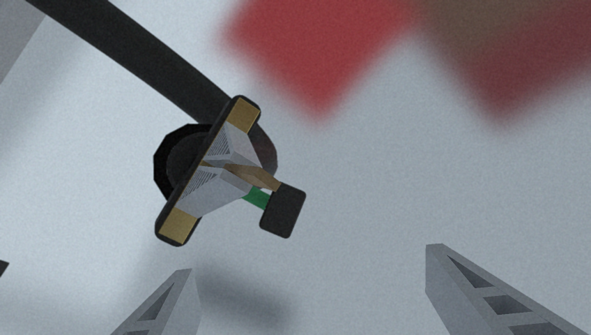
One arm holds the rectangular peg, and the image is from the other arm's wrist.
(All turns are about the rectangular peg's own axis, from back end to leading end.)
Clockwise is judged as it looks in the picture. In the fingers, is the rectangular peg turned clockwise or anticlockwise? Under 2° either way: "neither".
clockwise

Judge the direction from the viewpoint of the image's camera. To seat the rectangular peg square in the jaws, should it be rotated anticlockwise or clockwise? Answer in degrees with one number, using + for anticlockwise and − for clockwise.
5

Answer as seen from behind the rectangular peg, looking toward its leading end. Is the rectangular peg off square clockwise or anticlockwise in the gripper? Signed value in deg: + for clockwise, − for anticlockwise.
-5
